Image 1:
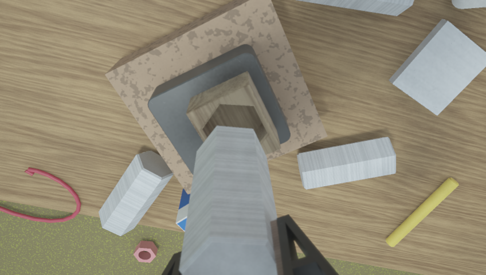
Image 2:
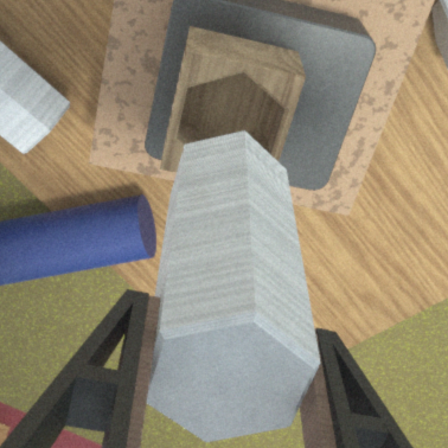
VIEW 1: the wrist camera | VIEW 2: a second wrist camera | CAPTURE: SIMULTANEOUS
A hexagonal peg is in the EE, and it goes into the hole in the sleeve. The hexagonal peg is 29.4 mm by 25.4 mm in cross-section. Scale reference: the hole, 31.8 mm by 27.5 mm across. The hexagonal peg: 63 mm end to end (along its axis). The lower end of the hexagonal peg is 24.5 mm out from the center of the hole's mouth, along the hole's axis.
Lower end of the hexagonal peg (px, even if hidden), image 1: (231, 152)
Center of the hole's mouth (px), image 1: (234, 132)
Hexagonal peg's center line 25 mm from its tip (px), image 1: (232, 189)
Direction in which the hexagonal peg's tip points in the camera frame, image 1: [-0.04, -0.48, 0.87]
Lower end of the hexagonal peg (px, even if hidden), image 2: (227, 180)
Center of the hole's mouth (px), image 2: (230, 125)
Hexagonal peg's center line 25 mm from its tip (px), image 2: (228, 240)
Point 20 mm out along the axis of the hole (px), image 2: (230, 160)
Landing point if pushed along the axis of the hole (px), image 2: (227, 134)
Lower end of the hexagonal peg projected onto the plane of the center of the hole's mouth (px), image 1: (232, 126)
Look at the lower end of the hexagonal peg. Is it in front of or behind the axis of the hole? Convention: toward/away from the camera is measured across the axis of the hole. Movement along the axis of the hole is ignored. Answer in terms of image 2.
Behind
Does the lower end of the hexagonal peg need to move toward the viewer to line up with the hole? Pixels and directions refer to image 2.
Yes
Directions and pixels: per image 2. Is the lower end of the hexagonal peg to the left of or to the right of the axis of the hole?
Left
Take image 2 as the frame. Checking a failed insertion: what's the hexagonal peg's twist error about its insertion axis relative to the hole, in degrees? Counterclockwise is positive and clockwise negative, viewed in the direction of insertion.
-2°
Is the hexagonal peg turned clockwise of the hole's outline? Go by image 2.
Yes.
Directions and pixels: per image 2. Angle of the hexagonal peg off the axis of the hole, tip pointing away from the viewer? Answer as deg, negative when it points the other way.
1
